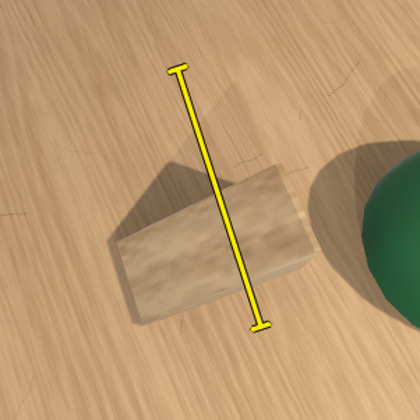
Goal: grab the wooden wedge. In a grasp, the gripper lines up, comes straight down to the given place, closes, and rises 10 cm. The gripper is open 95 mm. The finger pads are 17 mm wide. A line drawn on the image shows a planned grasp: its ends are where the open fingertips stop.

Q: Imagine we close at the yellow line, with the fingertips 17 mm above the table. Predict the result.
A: It's held firmly, and lifts cleanly.
